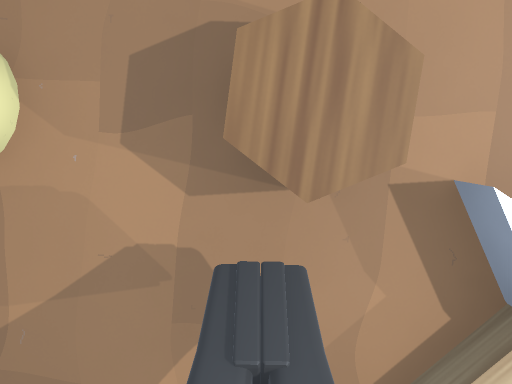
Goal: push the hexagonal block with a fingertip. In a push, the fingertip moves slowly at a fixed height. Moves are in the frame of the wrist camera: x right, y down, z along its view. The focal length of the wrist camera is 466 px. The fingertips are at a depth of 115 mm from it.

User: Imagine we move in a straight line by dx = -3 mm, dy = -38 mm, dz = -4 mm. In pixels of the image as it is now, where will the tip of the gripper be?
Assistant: (245, 139)

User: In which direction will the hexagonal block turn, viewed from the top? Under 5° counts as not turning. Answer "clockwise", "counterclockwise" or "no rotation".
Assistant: clockwise
